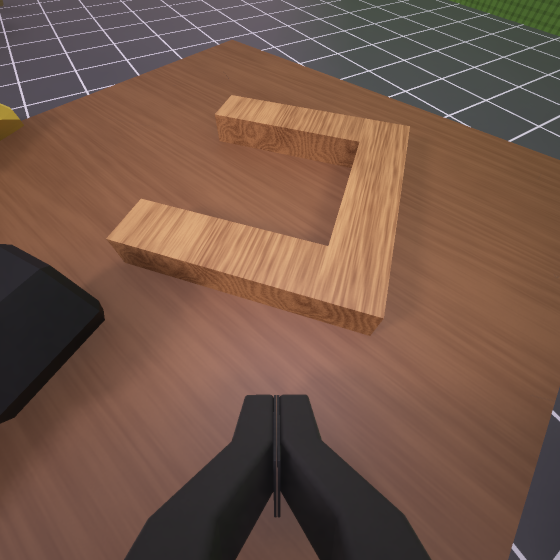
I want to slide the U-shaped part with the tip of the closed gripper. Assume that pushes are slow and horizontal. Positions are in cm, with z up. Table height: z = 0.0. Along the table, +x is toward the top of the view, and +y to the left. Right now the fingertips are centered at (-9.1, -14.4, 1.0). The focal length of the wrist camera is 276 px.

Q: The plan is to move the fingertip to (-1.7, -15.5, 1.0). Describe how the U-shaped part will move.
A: It slides along with almost no turn.
